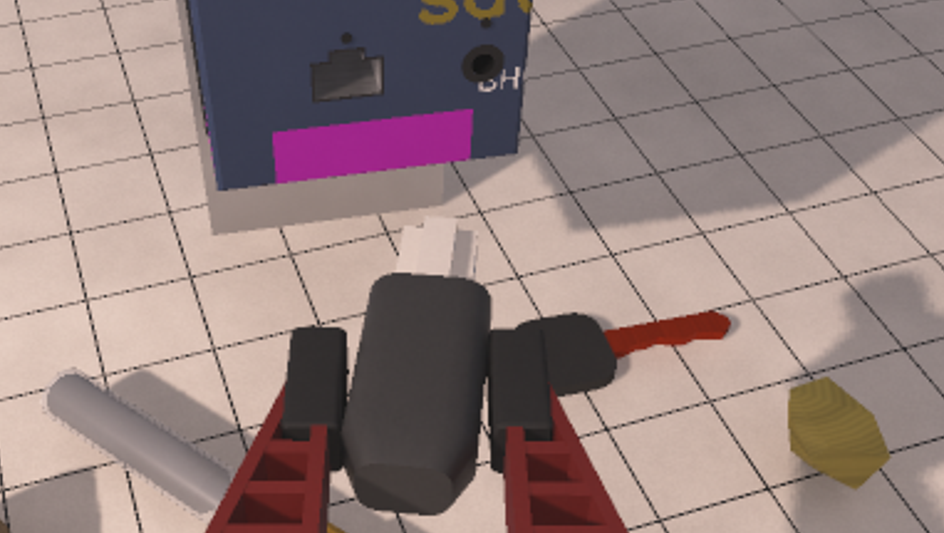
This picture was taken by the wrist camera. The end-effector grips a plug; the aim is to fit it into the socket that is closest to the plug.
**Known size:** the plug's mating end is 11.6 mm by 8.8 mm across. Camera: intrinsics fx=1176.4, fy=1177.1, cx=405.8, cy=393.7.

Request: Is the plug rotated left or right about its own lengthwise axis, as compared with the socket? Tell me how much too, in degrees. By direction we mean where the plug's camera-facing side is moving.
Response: 0°
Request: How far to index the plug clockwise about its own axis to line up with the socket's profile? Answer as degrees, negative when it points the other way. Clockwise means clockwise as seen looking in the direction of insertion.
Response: 0
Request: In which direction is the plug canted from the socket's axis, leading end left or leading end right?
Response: Right
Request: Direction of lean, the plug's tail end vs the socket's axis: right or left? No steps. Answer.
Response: Left
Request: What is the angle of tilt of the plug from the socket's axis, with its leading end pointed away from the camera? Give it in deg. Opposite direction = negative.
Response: +7
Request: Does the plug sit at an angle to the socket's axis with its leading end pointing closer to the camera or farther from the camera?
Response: Farther
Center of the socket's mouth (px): (347, 79)
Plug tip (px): (440, 243)
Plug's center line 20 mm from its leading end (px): (427, 331)
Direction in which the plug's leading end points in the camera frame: [0.12, -0.73, 0.67]
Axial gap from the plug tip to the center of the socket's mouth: 47.0 mm
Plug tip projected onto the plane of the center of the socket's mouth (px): (383, 74)
